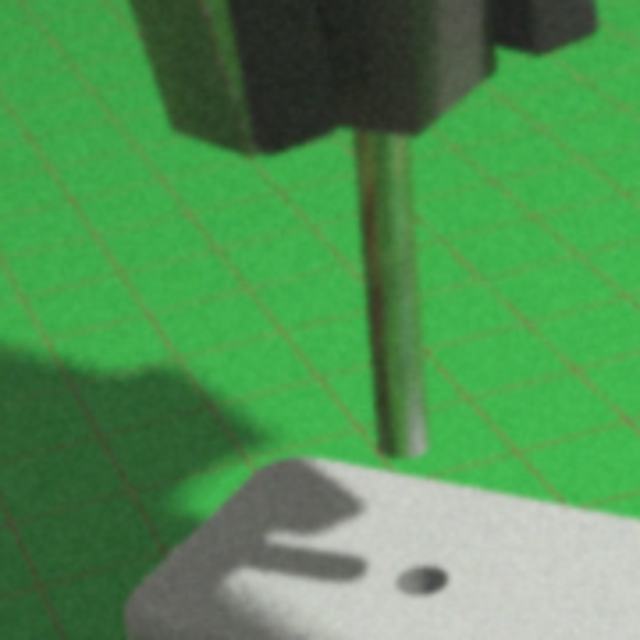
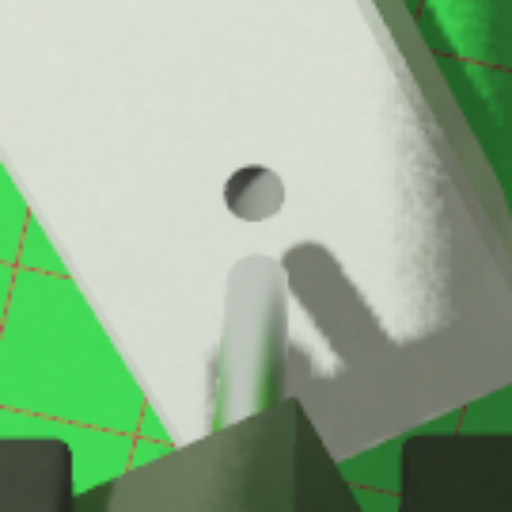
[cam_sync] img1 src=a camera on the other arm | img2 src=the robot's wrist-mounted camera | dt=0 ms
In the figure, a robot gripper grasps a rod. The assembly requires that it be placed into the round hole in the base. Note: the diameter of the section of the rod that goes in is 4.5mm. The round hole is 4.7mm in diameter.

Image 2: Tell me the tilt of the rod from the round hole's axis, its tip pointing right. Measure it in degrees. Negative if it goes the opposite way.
1
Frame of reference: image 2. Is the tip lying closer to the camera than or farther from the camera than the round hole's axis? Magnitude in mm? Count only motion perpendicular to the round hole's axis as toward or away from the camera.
Farther, 0.6 mm
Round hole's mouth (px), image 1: (421, 579)
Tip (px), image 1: (403, 445)
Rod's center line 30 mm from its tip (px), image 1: (379, 103)
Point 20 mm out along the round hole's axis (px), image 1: (403, 381)
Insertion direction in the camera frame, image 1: [0.09, 0.81, 0.58]
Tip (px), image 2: (257, 283)
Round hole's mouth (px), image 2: (254, 194)
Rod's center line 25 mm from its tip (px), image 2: (246, 483)
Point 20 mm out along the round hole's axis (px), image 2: (253, 319)
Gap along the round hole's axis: 13.7 mm
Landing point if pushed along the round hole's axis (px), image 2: (257, 201)
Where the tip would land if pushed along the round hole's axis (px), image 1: (415, 578)
